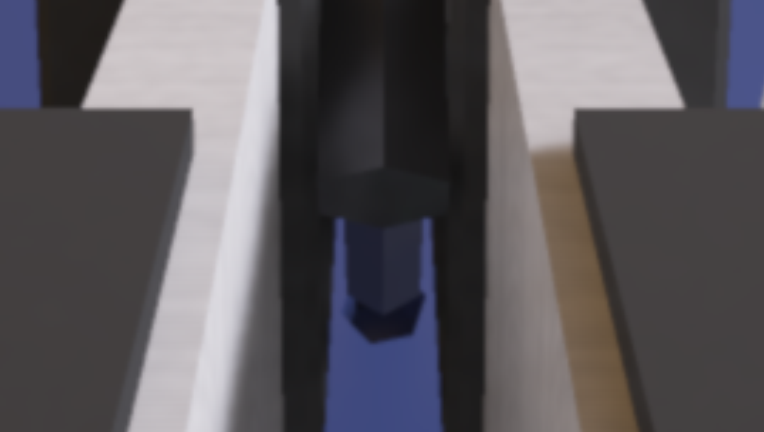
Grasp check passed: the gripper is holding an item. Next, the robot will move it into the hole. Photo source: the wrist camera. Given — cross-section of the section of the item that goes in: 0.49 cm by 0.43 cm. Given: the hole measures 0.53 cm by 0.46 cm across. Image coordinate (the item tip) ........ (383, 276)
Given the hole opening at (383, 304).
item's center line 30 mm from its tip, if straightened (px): (388, 18)
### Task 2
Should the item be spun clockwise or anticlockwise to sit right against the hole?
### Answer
clockwise
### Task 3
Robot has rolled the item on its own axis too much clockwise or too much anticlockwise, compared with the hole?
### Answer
anticlockwise
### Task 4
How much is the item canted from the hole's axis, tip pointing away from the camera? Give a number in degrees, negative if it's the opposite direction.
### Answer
1
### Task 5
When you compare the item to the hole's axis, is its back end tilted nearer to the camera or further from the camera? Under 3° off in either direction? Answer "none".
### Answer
none
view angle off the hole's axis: 22°
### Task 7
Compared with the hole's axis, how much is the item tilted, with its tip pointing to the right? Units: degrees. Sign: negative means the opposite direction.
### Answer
0
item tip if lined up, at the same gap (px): (384, 274)
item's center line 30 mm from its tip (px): (383, 26)
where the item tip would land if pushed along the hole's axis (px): (382, 306)
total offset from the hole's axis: 0.2 mm
